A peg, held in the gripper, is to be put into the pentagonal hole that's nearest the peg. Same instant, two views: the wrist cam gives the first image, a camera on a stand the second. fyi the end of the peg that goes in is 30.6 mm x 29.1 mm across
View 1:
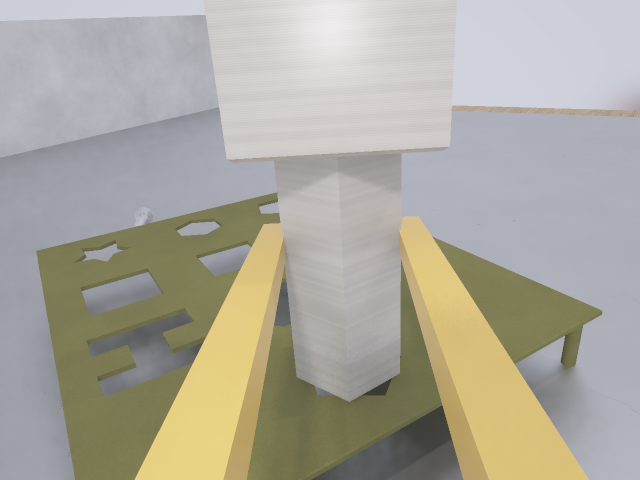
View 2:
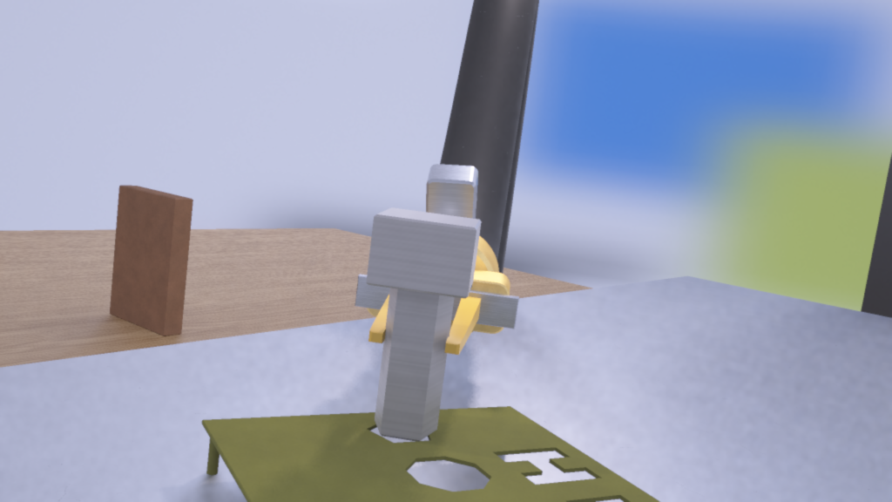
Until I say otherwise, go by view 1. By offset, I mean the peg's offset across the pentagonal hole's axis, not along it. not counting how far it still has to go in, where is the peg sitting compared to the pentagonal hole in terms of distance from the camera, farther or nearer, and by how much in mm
nearer, 1.2 mm
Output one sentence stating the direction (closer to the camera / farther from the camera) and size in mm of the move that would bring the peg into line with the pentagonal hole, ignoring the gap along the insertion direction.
Move it 1.2 mm farther from the camera.
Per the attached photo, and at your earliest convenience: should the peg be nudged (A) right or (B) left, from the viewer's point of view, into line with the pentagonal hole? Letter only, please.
A
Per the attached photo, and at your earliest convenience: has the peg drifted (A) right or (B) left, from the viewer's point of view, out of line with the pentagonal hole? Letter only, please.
B
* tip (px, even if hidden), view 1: (347, 367)
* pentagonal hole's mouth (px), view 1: (352, 365)
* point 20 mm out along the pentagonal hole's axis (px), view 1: (349, 310)
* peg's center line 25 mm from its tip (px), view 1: (344, 297)
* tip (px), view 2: (403, 430)
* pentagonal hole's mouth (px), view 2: (400, 431)
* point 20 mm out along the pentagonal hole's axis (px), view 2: (405, 390)
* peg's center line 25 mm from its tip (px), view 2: (410, 379)
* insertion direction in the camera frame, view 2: [-0.13, 0.98, 0.13]
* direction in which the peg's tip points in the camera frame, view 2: [-0.13, 0.98, 0.13]
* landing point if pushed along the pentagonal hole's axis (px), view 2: (403, 430)
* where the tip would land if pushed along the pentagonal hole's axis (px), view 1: (347, 368)
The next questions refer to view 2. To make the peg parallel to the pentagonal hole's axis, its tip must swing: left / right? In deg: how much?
0 degrees
